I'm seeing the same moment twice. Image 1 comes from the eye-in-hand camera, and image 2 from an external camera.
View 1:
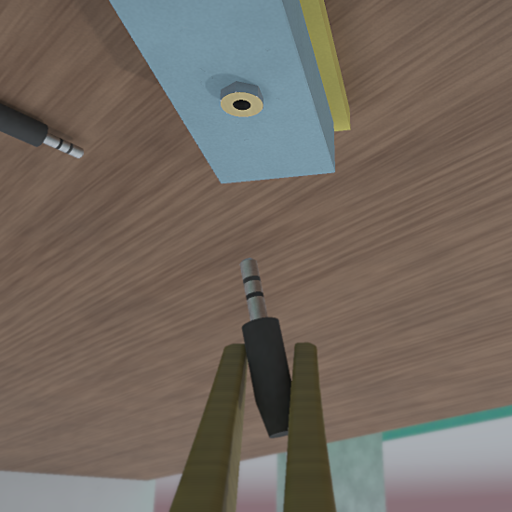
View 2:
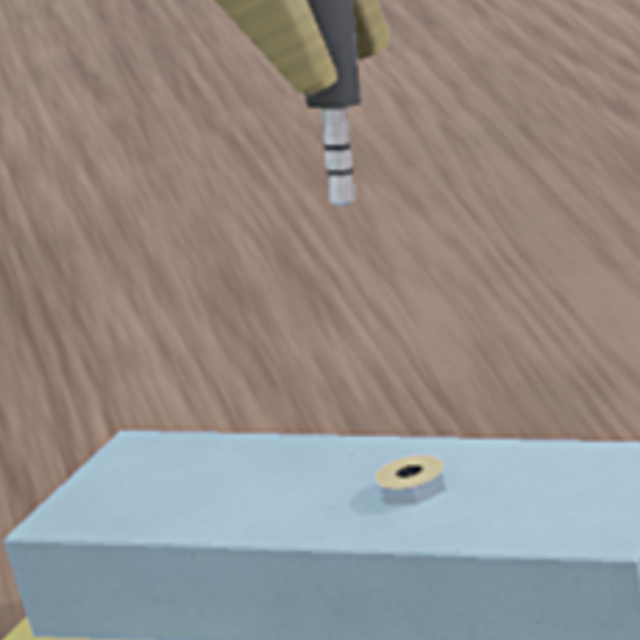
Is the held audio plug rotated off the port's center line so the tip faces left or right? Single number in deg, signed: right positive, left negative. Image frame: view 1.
-12

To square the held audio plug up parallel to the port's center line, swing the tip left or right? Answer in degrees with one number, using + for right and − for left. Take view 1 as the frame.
12

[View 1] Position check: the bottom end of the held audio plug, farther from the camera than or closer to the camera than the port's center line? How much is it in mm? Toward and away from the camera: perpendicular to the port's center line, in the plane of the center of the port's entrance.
3.5 mm closer

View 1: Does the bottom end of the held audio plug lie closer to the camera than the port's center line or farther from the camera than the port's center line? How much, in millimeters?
3.5 mm closer

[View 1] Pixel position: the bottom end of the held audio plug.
(247, 260)

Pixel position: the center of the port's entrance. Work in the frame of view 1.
(241, 104)

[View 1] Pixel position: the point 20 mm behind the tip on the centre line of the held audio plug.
(266, 353)

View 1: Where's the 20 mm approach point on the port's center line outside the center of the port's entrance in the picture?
(239, 180)

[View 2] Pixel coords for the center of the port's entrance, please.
(409, 471)

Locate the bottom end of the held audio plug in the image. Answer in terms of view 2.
(342, 203)

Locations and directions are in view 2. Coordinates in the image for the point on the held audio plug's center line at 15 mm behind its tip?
(333, 97)

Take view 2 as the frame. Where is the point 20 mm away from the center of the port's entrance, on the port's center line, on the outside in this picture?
(381, 348)

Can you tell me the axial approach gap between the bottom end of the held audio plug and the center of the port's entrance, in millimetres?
40.8

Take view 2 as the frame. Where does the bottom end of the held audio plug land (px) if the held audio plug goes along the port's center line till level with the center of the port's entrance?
(401, 460)

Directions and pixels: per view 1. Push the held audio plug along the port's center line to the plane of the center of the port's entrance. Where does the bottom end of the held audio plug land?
(252, 96)
